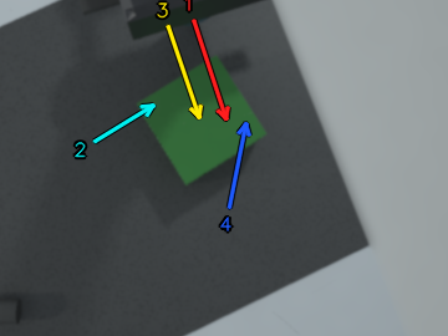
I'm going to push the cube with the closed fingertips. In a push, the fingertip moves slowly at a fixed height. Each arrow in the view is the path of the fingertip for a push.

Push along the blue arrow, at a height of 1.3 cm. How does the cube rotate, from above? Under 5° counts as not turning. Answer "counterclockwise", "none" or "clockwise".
counterclockwise
